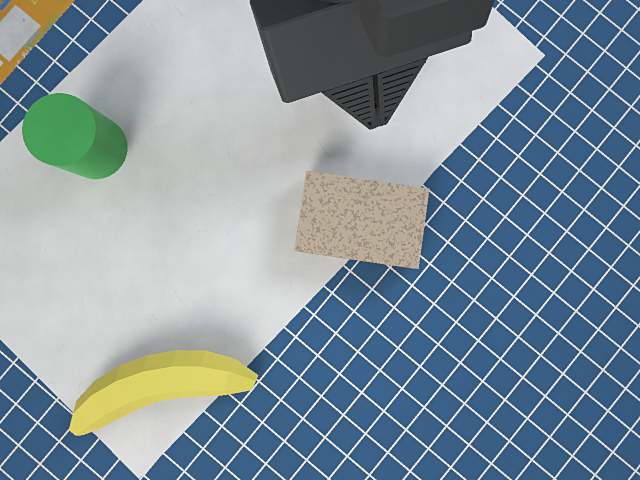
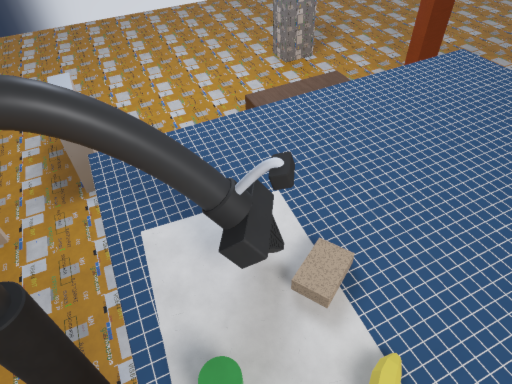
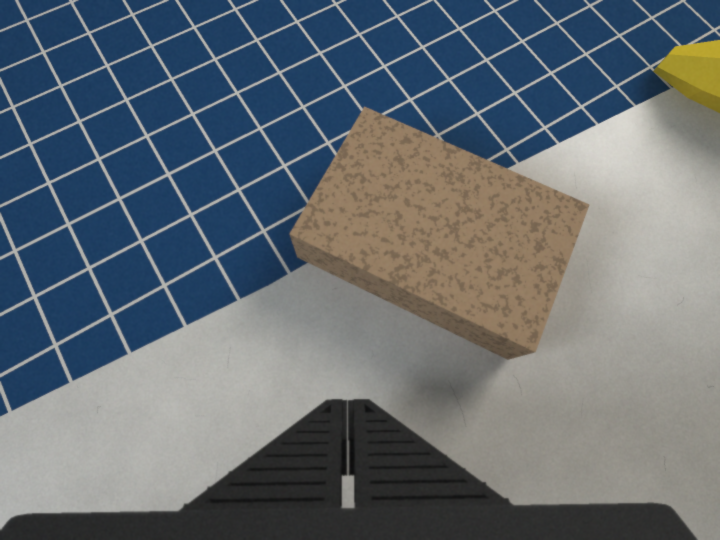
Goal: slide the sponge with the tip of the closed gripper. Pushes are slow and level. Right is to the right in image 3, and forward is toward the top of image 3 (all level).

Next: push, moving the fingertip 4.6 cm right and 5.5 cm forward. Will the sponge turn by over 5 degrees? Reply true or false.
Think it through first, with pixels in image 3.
The push goes from (347, 417) to (476, 258).
In image 3, it goes mostly up.
The center of mass is at (435, 232). Projected to the push's height, it's at (439, 226).
The push's line passes right of the center of mass.
Pushing up, right of the center of mass, turns it counterclockwise.
Answer: true

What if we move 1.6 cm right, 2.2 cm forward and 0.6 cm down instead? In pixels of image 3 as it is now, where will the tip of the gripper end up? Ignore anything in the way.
(393, 349)

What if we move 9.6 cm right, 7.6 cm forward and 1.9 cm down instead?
(576, 225)

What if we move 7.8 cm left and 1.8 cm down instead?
(129, 415)

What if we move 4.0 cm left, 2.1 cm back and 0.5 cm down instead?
(219, 486)
